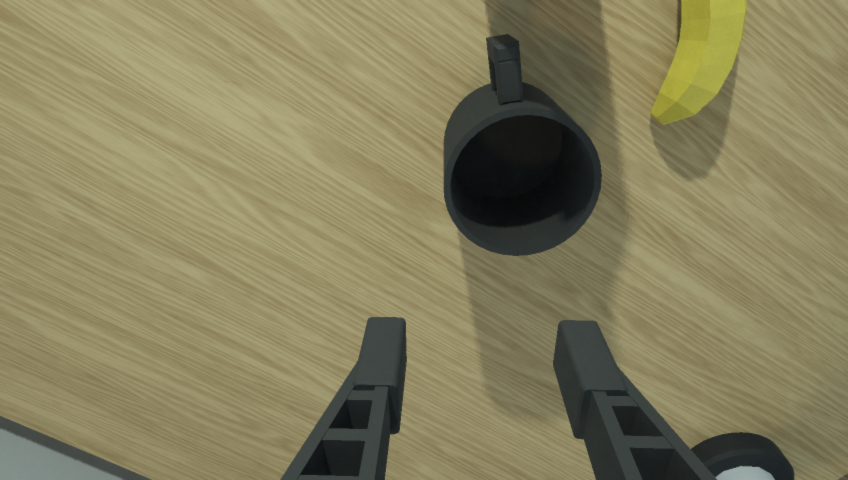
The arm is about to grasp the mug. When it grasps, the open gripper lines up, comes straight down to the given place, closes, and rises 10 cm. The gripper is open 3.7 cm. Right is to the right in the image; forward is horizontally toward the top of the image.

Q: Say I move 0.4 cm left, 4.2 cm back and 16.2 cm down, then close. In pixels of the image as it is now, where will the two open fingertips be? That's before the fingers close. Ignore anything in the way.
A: (419, 225) and (483, 226)

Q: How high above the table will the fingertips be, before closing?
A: 5.5 cm

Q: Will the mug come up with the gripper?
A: No
